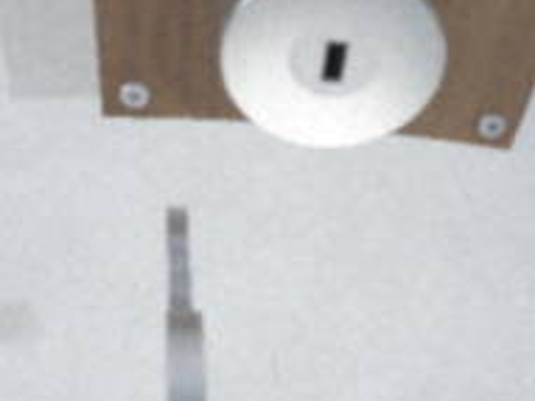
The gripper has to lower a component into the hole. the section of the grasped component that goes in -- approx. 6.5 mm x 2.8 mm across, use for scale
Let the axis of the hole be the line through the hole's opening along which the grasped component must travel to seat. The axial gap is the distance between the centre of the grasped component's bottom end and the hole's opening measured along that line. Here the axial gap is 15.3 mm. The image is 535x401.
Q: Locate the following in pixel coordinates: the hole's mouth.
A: (334, 62)

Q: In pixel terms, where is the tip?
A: (176, 211)

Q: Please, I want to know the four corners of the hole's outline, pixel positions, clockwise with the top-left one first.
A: (326, 40), (349, 42), (341, 83), (319, 81)

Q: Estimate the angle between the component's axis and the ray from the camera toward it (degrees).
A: 44

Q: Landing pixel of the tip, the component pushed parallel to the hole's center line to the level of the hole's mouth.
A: (178, 139)

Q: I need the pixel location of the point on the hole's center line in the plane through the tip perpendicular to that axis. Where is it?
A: (350, 131)

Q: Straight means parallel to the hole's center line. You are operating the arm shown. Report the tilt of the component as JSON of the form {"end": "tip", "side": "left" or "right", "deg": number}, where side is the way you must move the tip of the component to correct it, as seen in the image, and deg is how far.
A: {"end": "tip", "side": "right", "deg": 3}

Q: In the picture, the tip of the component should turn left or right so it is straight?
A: right

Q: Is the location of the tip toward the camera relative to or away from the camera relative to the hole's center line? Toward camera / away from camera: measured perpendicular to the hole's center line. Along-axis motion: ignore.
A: away

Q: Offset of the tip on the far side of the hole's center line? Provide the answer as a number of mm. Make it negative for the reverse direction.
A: 12
